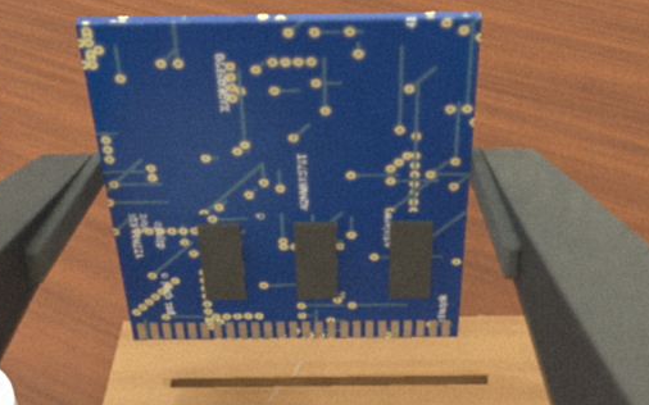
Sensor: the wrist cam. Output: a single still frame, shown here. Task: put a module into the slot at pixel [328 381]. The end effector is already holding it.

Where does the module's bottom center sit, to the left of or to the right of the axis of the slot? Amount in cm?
Left, 0.48 cm
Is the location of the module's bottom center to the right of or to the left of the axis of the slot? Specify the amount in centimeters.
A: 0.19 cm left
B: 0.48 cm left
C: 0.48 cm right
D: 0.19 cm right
B
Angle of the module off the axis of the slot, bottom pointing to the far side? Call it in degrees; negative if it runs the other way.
0.1
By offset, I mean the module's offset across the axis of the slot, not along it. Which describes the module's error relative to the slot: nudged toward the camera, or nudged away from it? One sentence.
It's nudged away from the camera.
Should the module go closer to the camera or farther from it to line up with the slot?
Closer
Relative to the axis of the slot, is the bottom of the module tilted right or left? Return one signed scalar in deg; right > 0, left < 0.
-1.1
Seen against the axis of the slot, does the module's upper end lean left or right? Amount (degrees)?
Right, 1.1 degrees
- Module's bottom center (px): (295, 335)
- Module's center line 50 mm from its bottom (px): (281, 73)
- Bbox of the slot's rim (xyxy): [171, 374, 487, 387]
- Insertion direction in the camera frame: [0.04, 0.83, 0.56]
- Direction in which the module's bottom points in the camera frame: [0.02, 0.83, 0.56]
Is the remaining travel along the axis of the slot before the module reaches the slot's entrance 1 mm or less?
No
